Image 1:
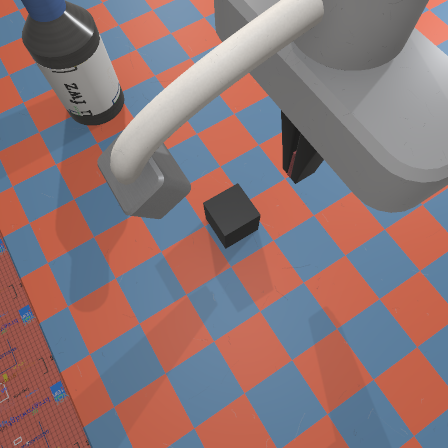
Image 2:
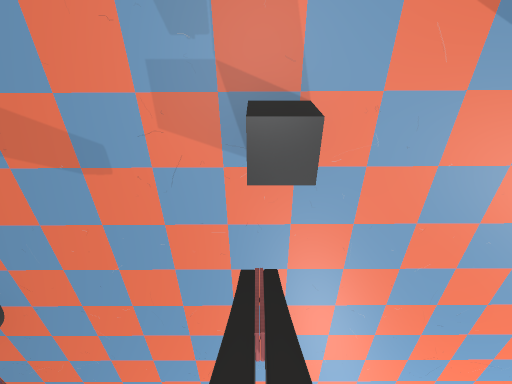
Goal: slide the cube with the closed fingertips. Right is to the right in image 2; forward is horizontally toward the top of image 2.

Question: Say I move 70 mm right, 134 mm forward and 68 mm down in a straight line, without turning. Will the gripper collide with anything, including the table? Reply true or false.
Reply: true
